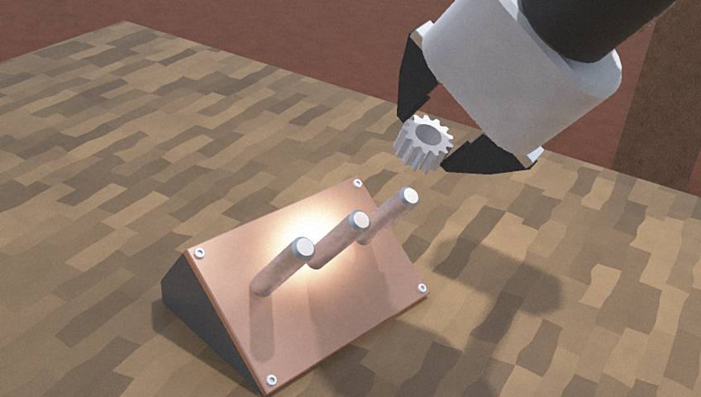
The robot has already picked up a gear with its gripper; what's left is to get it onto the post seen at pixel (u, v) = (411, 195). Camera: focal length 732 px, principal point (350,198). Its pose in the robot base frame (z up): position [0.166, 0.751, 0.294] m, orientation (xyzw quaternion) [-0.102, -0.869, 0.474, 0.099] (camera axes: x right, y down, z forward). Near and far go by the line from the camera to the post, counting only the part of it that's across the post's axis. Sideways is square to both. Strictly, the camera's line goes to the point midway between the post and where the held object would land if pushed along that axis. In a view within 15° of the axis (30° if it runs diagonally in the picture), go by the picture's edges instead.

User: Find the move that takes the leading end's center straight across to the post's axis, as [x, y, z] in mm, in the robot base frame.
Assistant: [-5.1, 12.5, -9.8]
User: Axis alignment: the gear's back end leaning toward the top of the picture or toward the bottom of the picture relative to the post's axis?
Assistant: up
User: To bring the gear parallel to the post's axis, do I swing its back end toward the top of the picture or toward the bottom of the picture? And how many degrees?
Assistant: down, 14°
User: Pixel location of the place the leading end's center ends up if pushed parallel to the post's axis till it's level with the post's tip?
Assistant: (397,170)
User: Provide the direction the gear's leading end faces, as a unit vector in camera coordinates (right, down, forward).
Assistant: [-0.30, 0.60, 0.74]
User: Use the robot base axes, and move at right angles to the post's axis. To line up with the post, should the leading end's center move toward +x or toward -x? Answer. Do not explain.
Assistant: -x
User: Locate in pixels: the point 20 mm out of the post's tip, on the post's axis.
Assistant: (430,180)
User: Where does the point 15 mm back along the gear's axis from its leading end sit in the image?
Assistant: (427,135)
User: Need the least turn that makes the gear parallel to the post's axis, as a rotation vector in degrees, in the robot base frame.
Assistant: [-11, -9, 2]
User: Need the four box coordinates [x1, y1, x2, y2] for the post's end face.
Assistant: [404, 188, 418, 203]
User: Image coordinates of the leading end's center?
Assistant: (417,153)
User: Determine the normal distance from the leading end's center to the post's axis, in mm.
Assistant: 16.7 mm
